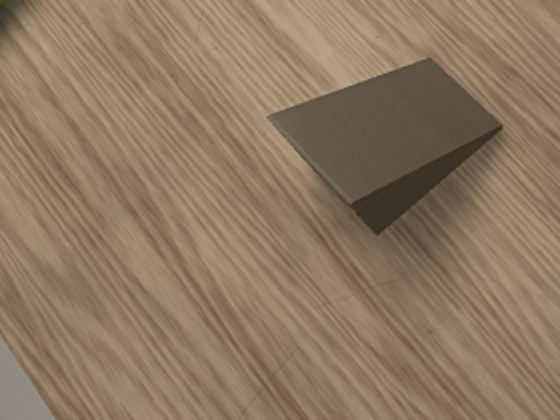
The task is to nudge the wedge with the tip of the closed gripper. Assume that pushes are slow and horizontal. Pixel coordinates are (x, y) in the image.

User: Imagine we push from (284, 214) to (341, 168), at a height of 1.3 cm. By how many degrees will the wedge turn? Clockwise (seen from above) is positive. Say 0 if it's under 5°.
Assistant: 0
